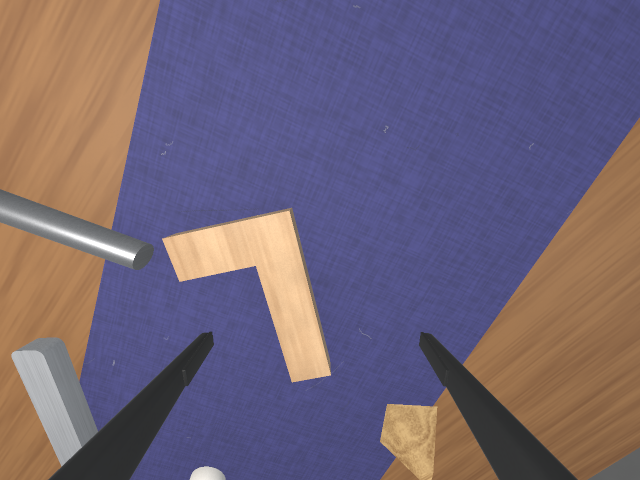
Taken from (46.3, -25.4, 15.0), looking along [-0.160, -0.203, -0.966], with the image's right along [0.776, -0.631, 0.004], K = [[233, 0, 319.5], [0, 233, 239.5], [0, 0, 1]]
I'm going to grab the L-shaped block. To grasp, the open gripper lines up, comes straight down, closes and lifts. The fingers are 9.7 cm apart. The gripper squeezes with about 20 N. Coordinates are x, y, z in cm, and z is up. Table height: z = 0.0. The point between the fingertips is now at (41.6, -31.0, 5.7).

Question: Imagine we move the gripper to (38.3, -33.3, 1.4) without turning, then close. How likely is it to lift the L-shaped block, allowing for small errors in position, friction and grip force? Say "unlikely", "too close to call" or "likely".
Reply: too close to call
